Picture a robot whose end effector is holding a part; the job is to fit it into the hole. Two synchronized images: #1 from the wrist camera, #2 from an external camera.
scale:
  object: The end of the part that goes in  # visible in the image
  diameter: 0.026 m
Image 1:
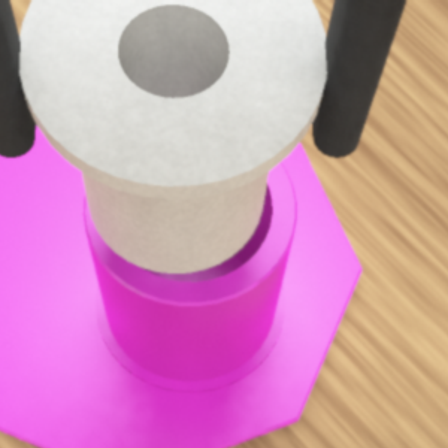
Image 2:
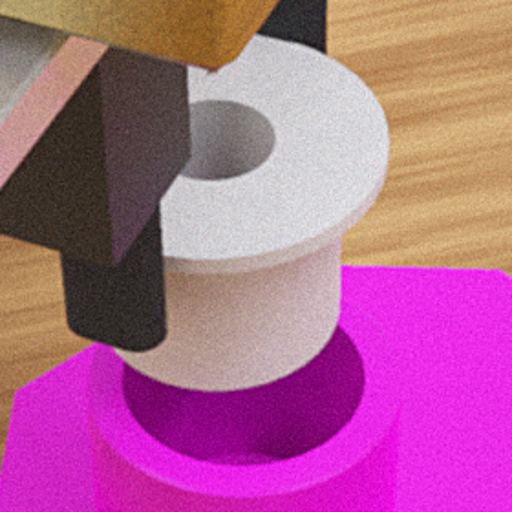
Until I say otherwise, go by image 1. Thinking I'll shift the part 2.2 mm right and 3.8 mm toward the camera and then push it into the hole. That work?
Not yet. That move goes the wrong way. Move the part 2.2 mm right and 3.8 mm away from the camera. Then slide it straight in.
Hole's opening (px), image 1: [190, 206]
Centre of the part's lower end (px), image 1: [175, 194]
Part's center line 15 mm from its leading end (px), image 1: [174, 109]
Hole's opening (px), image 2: [243, 376]
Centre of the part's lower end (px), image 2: [218, 303]
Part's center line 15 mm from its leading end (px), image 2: [215, 198]
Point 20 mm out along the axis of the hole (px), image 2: [241, 239]
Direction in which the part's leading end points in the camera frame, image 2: [0.07, 0.70, 0.71]
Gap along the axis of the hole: 7.7 mm
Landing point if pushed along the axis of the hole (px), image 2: [219, 353]
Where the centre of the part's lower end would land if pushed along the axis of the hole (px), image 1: [176, 228]
